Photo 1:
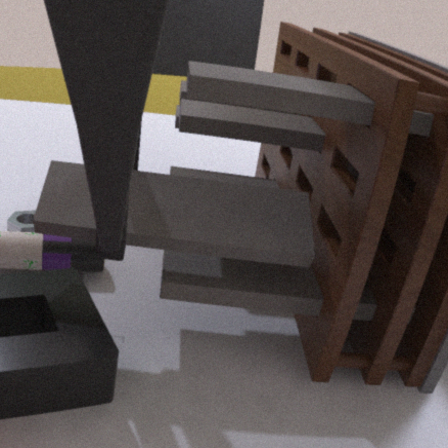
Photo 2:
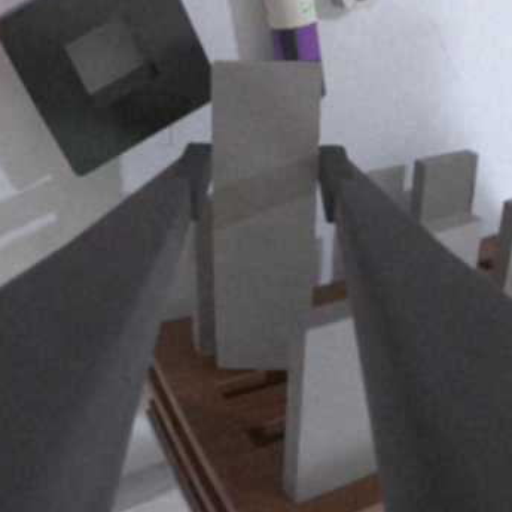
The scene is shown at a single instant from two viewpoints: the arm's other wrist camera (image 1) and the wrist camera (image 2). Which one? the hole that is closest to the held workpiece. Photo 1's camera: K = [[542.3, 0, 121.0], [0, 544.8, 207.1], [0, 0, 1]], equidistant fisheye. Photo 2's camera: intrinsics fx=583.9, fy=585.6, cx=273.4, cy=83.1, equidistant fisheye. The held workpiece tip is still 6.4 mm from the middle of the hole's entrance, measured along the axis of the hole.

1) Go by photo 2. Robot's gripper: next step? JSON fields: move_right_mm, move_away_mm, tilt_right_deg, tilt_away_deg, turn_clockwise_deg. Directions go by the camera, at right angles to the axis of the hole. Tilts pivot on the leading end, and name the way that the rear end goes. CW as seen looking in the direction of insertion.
{"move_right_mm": 0.0, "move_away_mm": 0.0, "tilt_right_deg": 0, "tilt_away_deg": 0, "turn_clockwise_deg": -26}
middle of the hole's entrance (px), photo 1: (328, 231)
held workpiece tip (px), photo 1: (309, 229)
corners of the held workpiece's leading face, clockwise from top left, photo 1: (308, 192), (315, 255), (309, 267), (303, 205)
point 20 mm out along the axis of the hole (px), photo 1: (268, 223)
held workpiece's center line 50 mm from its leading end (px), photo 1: (154, 209)
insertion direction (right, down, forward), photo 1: [0.99, 0.12, -0.06]
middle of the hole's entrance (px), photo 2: (262, 379)
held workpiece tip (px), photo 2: (262, 363)
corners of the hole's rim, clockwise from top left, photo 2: (216, 383), (296, 361), (307, 374), (225, 397)
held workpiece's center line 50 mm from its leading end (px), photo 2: (264, 204)
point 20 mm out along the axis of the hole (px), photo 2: (263, 325)
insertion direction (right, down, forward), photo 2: [-0.02, 0.98, 0.20]
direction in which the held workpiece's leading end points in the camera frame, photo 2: [-0.02, 0.98, 0.20]
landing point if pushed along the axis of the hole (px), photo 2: (262, 379)
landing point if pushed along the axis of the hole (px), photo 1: (328, 231)
